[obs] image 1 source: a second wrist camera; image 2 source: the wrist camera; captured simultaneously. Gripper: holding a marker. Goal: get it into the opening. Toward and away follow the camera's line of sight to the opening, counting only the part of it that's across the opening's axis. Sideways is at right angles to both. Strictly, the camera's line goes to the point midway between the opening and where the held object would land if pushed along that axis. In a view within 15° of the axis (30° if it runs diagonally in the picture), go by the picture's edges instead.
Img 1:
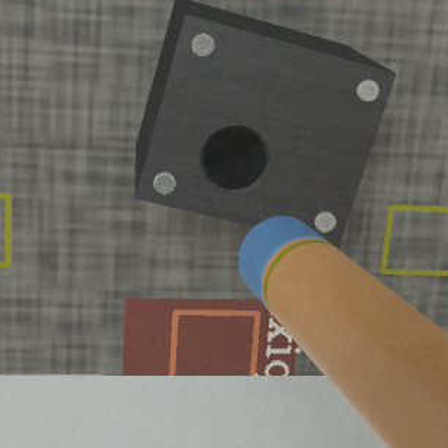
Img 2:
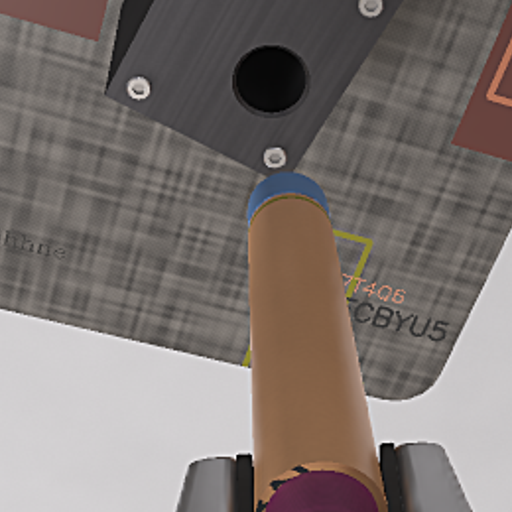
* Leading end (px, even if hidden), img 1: (276, 255)
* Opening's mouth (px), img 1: (235, 160)
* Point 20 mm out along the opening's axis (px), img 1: (245, 185)
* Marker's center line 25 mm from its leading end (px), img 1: (336, 312)
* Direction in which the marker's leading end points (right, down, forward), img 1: [-0.31, -0.20, 0.93]
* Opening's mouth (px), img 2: (271, 82)
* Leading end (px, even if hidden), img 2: (287, 209)
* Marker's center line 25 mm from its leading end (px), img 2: (293, 259)
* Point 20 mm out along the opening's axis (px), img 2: (273, 124)
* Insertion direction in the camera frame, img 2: [-0.05, -0.61, 0.79]
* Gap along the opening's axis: 54 mm
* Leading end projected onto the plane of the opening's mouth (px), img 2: (279, 79)
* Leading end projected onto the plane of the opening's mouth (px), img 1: (239, 166)

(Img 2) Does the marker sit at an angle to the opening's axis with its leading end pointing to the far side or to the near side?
Far side

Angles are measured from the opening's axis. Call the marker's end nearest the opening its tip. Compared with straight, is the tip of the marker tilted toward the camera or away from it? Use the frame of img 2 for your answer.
The tip is tilted 11° away from the camera.

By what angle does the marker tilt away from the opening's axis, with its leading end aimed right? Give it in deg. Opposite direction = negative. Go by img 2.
-1
